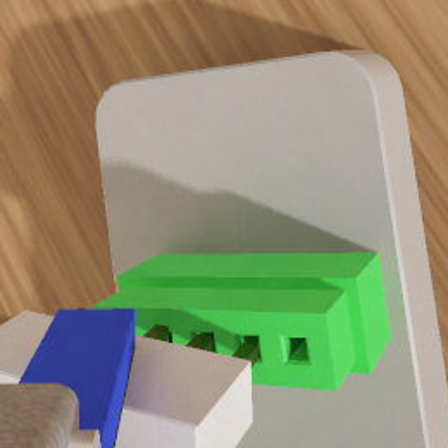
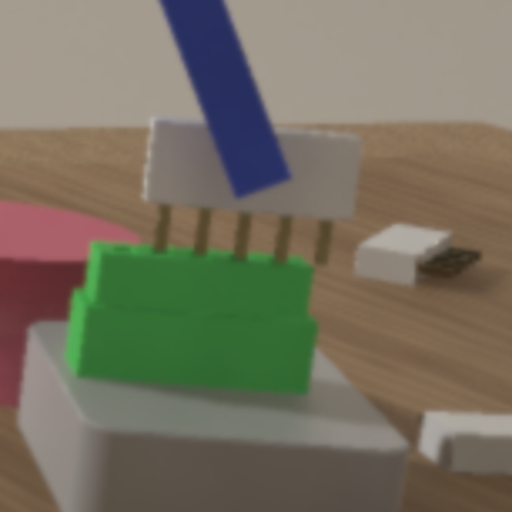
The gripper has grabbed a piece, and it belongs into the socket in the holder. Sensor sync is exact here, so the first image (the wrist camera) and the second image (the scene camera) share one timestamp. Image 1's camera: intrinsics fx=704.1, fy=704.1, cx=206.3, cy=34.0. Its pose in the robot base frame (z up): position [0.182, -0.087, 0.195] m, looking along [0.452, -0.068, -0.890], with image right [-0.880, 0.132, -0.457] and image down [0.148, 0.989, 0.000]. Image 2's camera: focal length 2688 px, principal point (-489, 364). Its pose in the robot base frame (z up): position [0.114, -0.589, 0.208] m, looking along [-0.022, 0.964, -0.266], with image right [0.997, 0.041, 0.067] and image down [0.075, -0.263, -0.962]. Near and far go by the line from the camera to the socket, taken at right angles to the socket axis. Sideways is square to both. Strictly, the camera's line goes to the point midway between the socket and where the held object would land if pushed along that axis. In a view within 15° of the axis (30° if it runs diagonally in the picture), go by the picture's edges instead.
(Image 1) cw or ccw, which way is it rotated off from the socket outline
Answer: cw
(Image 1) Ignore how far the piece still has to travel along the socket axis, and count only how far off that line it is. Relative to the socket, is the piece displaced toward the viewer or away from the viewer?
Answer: Away from the viewer
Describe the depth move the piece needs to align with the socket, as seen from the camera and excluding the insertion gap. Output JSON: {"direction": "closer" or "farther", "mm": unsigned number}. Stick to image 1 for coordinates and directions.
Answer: {"direction": "closer", "mm": 5.2}
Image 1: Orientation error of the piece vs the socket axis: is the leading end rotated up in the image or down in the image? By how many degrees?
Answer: Up, 3°
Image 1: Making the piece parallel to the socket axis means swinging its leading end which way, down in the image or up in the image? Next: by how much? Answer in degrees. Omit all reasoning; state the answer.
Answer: Down, 3°
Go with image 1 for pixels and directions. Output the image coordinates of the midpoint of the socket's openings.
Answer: (203, 344)
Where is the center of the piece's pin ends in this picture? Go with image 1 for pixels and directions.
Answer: (162, 332)
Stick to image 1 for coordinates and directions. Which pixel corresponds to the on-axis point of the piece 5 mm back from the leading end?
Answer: (147, 346)
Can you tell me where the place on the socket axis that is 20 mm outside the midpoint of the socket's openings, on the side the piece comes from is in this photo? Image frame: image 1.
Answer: (137, 401)
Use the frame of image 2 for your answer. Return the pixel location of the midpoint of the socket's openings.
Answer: (201, 254)
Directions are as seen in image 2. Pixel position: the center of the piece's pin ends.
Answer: (240, 257)
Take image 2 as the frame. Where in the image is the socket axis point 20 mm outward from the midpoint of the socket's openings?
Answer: (215, 159)
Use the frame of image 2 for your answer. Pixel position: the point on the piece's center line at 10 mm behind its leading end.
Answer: (246, 208)
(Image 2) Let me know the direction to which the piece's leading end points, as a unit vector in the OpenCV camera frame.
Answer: [-0.07, 0.98, 0.20]
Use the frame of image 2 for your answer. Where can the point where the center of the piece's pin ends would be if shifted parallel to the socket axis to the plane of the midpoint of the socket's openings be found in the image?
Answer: (239, 259)
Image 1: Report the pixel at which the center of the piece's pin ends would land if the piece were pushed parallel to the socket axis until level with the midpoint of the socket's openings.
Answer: (164, 331)
